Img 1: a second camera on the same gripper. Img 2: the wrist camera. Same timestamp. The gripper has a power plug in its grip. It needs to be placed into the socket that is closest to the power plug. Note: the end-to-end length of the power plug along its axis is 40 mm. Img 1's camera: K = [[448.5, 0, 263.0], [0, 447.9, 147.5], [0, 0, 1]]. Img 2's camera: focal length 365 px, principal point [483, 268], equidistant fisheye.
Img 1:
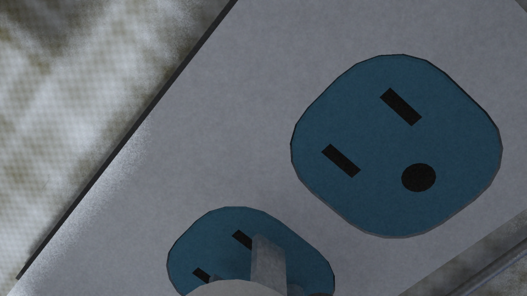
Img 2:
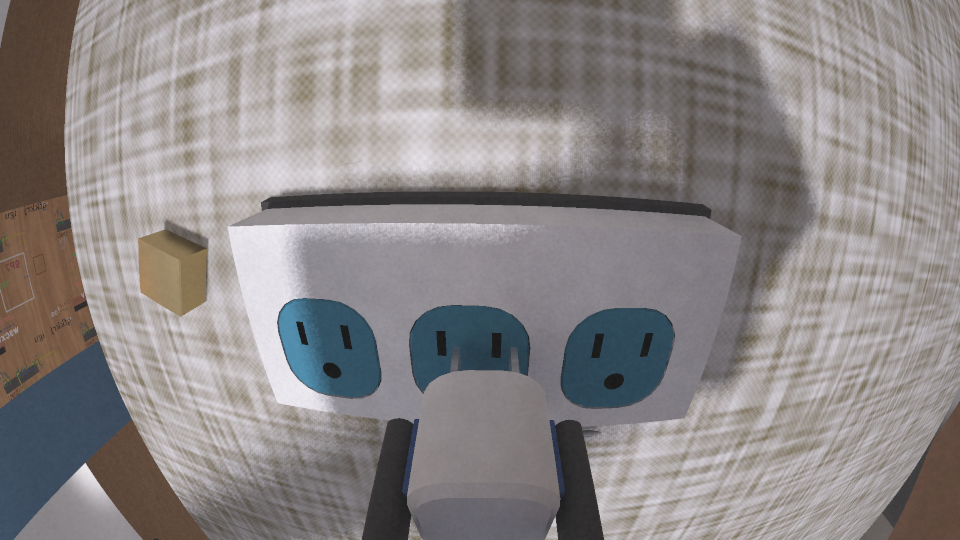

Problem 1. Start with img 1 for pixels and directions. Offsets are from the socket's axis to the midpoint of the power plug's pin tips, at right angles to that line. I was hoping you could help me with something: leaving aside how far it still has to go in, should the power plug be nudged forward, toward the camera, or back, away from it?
back
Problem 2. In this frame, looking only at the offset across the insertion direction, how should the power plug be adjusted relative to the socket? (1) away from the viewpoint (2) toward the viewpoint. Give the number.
1
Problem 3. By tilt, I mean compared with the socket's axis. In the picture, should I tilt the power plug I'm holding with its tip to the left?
No
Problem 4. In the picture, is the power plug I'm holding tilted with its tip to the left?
Yes
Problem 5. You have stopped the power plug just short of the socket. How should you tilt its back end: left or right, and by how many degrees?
Left, 7.3°
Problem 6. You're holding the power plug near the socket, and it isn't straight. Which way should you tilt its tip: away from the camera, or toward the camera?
away
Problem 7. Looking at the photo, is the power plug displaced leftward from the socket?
No
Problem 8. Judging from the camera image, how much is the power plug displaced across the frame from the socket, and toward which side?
3 mm toward the right
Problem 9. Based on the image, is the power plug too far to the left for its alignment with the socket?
No
